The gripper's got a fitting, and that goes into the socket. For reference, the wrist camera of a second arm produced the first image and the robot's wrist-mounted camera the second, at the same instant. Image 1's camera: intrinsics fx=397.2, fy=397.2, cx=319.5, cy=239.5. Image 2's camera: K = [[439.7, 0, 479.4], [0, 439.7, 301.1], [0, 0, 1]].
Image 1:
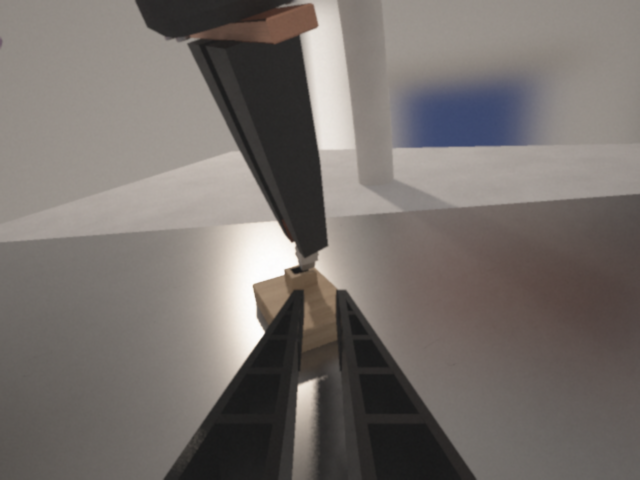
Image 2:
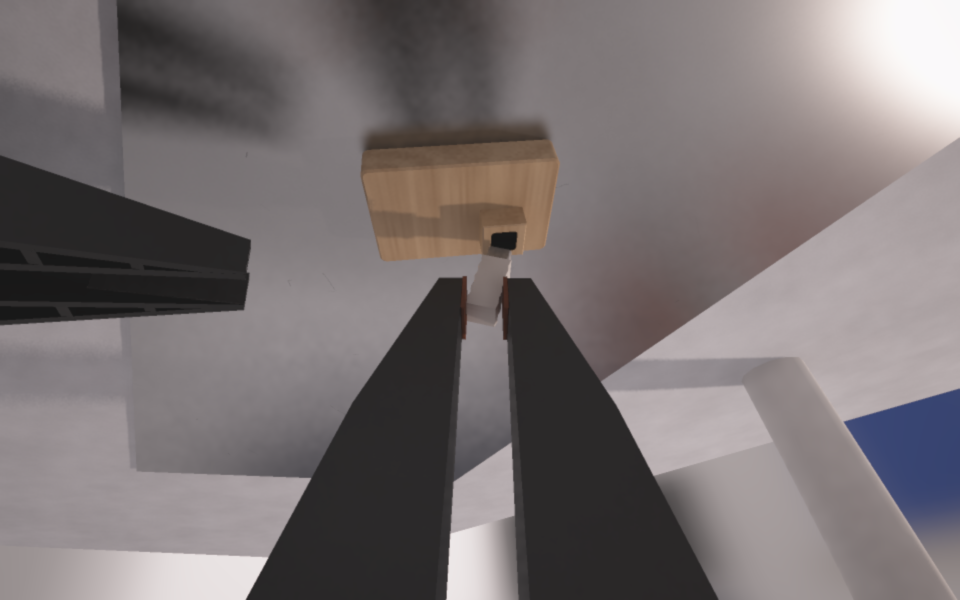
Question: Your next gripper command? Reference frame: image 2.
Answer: Tilt the fitting's tail end 21° right and 5° farther from the camera, pivoting on its tip. Move the fitting 2 mm right and 4 mm closer to the camera. Then push it straight in.
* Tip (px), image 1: (306, 264)
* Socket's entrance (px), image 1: (299, 269)
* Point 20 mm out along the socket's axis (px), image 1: (294, 237)
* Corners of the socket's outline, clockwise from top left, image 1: (289, 268), (303, 264), (309, 270), (294, 275)
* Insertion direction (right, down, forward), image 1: [0.11, 0.92, 0.38]
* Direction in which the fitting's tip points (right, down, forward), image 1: [-0.04, 0.74, 0.67]
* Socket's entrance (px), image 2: (503, 241)
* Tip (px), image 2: (499, 255)
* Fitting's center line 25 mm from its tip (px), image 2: (482, 310)
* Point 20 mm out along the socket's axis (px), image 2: (513, 285)
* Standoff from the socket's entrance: 3 mm
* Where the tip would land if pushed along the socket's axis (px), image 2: (498, 250)
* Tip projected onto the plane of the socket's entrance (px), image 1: (306, 268)
